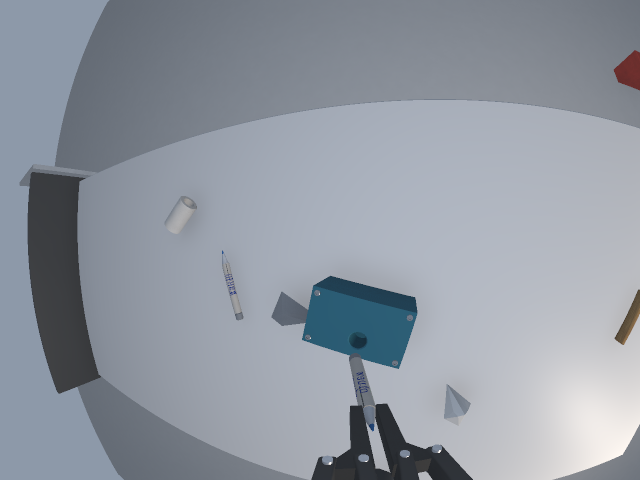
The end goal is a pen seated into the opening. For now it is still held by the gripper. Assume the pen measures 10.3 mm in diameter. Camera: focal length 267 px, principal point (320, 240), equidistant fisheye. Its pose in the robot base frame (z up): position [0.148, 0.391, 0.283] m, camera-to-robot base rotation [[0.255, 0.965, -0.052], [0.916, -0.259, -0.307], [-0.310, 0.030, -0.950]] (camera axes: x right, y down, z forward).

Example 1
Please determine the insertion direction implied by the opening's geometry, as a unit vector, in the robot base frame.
[0.00, 0.00, -1.00]
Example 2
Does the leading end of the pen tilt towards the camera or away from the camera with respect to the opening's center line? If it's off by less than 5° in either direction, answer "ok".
Away
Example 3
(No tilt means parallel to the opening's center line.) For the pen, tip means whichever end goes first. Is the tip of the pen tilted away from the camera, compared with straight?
Yes
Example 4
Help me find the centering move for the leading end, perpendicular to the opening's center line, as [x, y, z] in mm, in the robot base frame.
[-6.2, -0.7, 0.0]
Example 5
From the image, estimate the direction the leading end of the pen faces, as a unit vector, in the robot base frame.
[-0.06, -0.29, -0.96]
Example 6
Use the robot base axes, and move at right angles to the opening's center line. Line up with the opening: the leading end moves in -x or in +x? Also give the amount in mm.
6 mm -x
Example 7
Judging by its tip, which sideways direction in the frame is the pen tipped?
Left
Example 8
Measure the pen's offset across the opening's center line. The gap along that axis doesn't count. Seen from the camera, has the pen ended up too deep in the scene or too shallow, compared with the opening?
Too deep
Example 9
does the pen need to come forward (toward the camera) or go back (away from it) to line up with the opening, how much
forward, 5 mm
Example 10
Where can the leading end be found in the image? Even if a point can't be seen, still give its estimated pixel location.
(354, 358)
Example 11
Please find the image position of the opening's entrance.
(357, 340)
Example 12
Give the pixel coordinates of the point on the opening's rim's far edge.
(354, 348)
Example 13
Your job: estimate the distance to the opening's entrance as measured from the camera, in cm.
24.9 cm
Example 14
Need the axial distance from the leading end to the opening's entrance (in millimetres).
24
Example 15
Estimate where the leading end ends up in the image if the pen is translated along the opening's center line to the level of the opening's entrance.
(359, 346)
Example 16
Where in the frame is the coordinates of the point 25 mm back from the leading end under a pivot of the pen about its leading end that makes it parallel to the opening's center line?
(348, 372)
